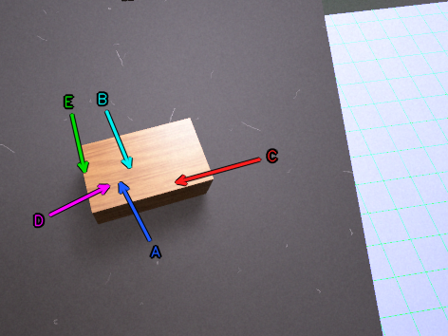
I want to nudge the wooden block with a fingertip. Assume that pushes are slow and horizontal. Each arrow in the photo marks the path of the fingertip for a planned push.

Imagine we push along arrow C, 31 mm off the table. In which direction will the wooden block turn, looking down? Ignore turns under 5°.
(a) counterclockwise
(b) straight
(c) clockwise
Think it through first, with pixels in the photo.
The push goes from [259, 159] to [177, 182].
In the photo, it goes mostly left.
The center of mass is at [144, 171]. Projected to the push's height, it's at [144, 164].
The push's line passes below the center of mass.
Pushing left, below the center of mass, turns it clockwise.
Answer: c
